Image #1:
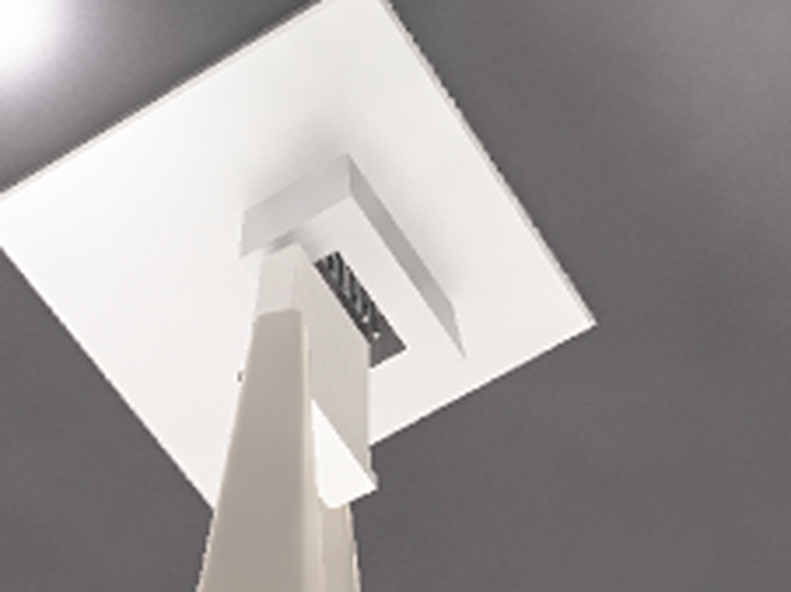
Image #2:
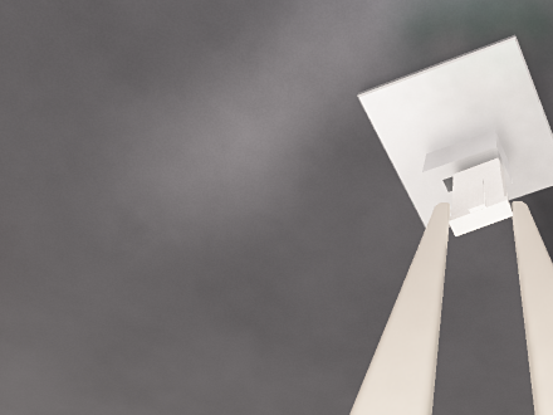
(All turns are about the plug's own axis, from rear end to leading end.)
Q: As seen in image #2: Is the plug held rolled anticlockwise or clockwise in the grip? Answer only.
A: anticlockwise

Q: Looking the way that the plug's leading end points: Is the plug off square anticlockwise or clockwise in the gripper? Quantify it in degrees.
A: anticlockwise, 20 degrees

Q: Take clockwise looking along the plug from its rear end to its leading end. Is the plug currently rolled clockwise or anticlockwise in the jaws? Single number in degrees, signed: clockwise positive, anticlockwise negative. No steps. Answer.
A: -20

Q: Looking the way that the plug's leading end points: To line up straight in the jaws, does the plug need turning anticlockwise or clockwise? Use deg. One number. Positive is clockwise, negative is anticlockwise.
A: 20

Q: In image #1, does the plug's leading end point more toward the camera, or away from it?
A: away
